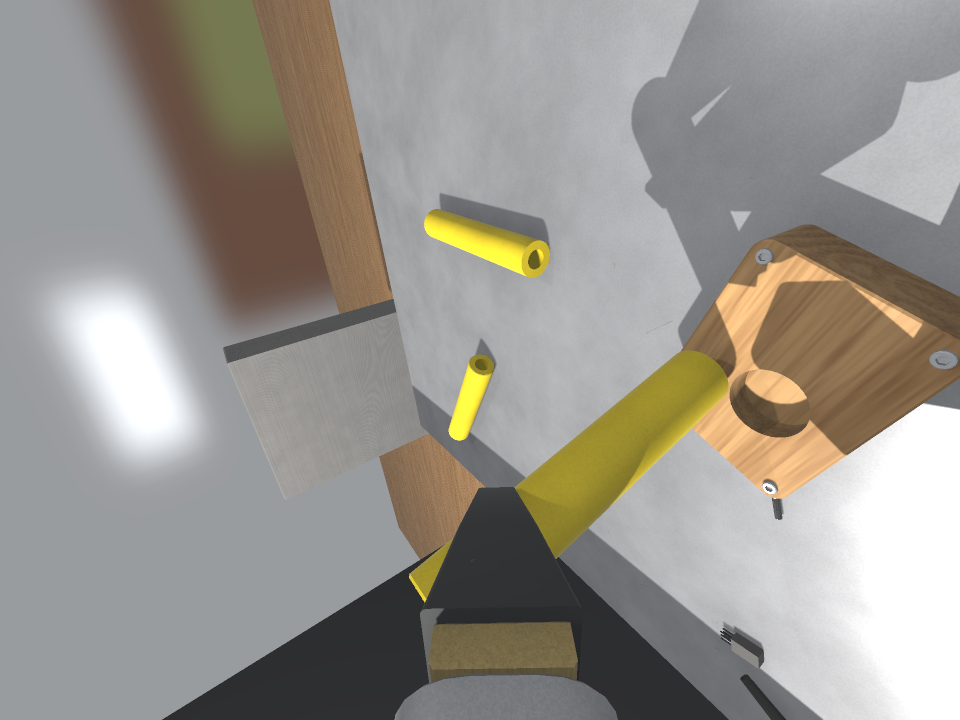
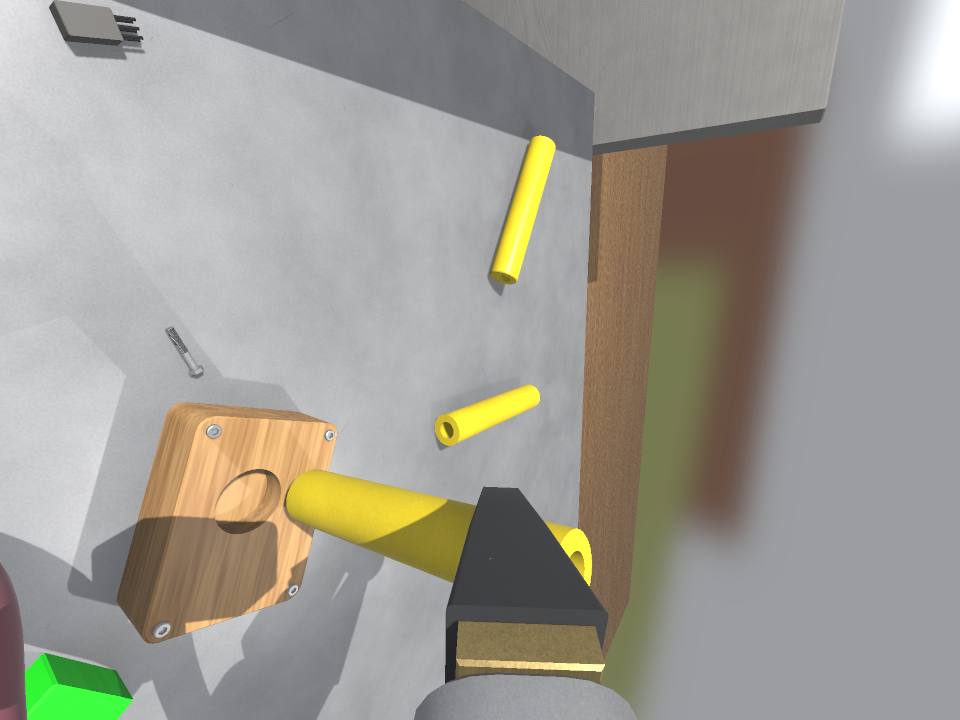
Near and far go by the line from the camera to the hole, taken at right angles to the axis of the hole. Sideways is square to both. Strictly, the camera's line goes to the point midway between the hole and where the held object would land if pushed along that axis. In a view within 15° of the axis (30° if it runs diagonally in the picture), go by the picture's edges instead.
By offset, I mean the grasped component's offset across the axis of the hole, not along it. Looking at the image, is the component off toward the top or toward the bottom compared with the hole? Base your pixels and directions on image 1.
It's off toward the top of the image.
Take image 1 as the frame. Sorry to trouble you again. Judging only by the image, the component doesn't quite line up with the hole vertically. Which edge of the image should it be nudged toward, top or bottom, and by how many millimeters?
Bottom, 21.4 mm
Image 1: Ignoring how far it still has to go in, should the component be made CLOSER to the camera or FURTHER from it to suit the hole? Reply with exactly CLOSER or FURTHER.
CLOSER
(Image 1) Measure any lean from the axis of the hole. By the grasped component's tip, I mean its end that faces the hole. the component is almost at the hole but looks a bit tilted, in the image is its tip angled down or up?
its tip is angled up.
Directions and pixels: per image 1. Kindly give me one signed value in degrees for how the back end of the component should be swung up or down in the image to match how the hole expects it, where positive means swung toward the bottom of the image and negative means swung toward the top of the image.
-7°
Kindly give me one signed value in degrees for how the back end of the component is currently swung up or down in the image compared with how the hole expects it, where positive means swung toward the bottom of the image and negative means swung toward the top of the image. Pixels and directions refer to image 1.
+7°
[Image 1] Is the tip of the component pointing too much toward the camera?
Yes
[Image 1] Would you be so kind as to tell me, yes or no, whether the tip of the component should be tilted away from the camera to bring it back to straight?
Yes
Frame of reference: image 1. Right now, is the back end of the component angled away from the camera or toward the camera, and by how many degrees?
Away from the camera, 8 degrees
